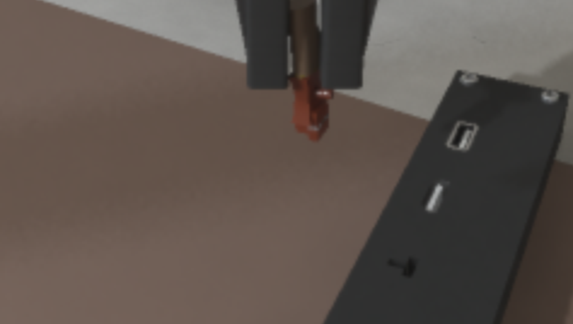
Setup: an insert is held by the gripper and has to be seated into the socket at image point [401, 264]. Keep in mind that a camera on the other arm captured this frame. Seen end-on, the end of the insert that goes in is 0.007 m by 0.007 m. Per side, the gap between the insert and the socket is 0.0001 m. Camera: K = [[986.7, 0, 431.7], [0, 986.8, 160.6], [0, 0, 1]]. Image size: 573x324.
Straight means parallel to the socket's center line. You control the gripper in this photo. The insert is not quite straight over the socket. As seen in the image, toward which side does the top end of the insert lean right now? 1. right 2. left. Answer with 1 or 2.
2
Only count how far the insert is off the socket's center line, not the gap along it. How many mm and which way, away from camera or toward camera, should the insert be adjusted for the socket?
15.4 mm toward the camera.
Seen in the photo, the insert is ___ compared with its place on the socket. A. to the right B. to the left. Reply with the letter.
B
